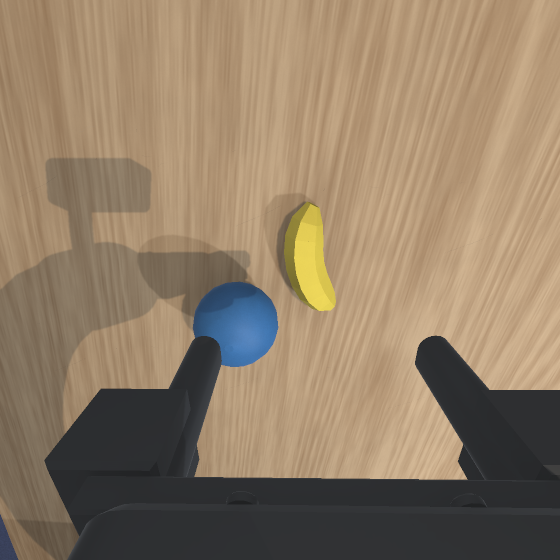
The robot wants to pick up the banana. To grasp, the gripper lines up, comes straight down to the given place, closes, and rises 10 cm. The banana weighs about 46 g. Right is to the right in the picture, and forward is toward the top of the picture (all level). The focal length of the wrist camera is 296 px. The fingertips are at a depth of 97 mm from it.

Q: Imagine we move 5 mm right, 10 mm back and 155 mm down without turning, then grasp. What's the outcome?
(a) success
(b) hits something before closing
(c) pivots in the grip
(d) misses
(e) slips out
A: a

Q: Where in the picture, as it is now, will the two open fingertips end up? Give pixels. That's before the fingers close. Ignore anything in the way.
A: [265, 247] and [342, 246]

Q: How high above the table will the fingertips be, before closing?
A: 11 mm

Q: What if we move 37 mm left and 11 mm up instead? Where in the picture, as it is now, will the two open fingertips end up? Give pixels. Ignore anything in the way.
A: [91, 374] and [304, 374]

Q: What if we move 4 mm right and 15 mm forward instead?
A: [232, 311] and [439, 310]

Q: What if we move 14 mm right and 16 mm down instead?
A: [267, 326] and [436, 326]
